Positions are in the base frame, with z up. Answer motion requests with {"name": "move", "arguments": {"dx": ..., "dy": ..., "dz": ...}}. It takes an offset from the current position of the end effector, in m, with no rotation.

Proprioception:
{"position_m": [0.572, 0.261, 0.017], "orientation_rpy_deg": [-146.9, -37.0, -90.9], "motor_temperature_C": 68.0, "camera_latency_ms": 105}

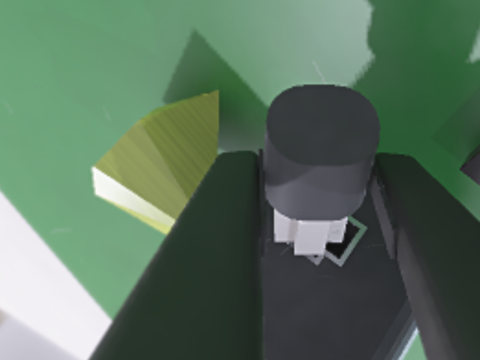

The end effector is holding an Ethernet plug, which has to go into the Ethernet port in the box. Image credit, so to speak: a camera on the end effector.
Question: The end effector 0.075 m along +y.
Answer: {"name": "move", "arguments": {"dx": 0.000, "dy": 0.075, "dz": 0.000}}
